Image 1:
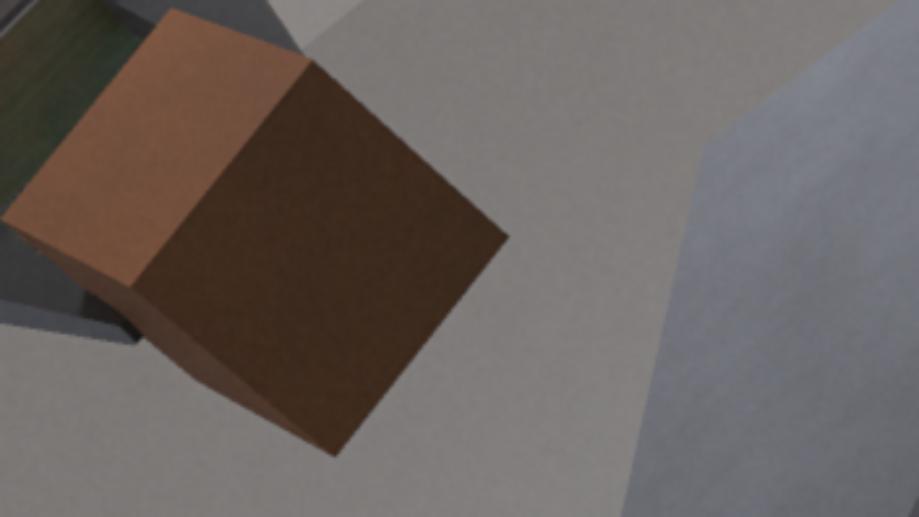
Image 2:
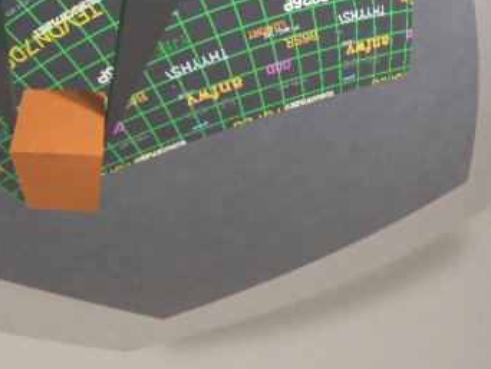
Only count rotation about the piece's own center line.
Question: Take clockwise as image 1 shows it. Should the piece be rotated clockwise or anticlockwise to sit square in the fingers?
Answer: Clockwise
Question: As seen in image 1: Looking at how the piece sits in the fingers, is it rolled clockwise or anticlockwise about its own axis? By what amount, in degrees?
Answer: Anticlockwise, 5.6°
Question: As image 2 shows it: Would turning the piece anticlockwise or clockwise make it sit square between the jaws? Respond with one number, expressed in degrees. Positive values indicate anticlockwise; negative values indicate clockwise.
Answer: 5.6
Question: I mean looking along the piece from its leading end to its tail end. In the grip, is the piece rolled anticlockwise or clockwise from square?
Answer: Anticlockwise
